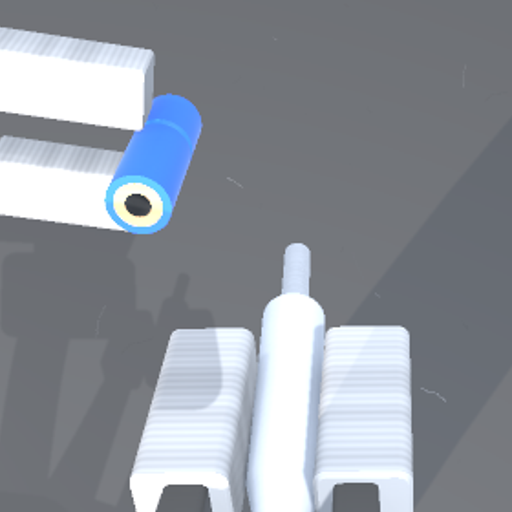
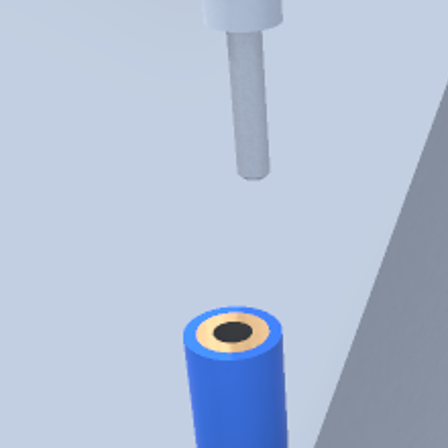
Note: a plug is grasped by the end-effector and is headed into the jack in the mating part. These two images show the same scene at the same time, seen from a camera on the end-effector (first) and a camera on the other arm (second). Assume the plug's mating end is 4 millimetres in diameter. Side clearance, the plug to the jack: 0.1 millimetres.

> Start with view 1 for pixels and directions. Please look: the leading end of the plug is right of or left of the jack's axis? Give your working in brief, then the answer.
Tip at [297, 251], jack at [138, 205]
Gap along the axis ≈ 5.7 mm
Pushed straight in, it lands at [300, 233]
Its miss has a component of 163.9 px right
Scale that way ≈ 6.33 px/mm
Offset = 163.9 / 6.33 = 25.9 mm
=> Right

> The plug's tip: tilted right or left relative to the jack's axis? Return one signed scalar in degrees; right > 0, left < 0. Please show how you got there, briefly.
Tip at [297, 251]
50 mm back along its center line: [284, 477]
If it were straight, that would be at [265, 477]
The difference has a component of 18.0 px right
At about 8.49 px/mm, that's 18.0 / 8.49 = 2.1 mm
Its back end leans asin(2.1 / 50) = 2° that way, so its tip points left
=> -2
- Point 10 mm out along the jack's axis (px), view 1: [124, 237]
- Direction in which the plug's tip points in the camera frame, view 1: [-0.03, -0.61, 0.79]
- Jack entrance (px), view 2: [232, 332]
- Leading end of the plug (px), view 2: [253, 176]
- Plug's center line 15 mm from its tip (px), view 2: [245, 48]
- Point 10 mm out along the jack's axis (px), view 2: [225, 248]
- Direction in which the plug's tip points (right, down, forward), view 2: [0.01, 0.79, 0.62]
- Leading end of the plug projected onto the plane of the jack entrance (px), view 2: [256, 219]

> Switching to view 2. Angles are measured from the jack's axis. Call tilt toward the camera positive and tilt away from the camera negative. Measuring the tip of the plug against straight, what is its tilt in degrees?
+3°

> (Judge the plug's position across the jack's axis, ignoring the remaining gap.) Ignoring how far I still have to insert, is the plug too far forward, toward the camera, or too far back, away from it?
It's too far back.

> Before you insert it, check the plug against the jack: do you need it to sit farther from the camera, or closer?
Closer
